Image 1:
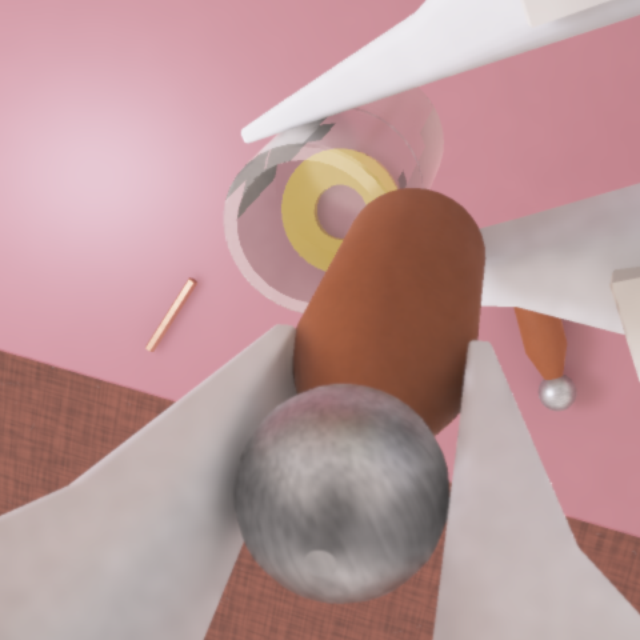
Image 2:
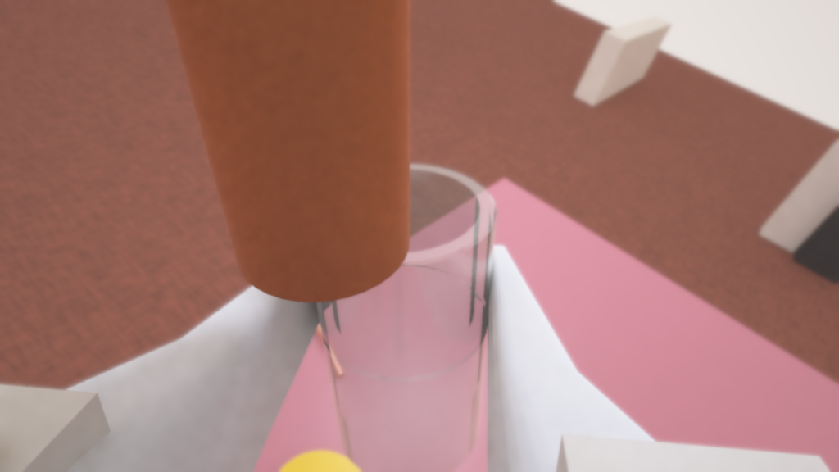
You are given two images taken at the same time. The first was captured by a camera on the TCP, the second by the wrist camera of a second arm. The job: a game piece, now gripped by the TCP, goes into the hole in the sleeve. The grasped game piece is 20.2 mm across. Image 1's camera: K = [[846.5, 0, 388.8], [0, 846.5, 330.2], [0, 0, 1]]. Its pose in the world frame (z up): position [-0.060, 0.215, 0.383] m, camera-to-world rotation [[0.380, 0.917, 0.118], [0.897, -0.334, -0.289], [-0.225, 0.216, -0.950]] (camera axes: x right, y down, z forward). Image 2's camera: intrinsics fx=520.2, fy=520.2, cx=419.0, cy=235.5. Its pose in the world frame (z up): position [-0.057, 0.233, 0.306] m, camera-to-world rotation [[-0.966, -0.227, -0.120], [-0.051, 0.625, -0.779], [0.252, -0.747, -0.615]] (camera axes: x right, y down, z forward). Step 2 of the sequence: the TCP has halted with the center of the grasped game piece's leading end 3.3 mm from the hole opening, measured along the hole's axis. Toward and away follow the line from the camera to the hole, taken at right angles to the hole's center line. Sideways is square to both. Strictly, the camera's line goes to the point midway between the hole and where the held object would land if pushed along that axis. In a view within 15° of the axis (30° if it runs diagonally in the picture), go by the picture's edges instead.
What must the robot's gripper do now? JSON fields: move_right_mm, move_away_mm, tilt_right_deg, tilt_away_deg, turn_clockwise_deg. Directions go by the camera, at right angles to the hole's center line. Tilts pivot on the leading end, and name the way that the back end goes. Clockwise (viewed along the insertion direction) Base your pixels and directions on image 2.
{"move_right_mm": 10.1, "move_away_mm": 12.9, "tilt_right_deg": -1, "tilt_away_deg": 4, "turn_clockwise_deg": 0}
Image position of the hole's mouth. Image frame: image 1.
[310, 234]
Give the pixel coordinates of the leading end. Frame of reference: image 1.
[415, 254]
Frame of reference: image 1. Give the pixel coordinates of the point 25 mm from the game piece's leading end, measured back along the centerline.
[392, 330]
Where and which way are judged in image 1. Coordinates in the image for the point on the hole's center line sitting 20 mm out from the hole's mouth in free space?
[270, 294]
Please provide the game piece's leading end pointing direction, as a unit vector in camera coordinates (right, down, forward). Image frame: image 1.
[0.14, -0.43, 0.89]
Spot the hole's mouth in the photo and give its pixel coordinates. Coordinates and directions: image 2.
[399, 205]
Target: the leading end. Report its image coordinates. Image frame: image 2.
[324, 244]
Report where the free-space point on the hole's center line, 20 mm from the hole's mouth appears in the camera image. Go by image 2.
[393, 65]
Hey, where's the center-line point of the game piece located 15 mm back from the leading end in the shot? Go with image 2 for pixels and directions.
[309, 128]
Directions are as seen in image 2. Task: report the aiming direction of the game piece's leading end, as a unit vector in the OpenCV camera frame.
[-0.01, 0.79, 0.62]
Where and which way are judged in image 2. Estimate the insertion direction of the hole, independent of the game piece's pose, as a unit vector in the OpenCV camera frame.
[0.02, 0.82, 0.57]
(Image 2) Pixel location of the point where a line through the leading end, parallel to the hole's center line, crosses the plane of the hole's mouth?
[328, 266]
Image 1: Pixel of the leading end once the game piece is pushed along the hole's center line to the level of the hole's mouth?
[418, 245]
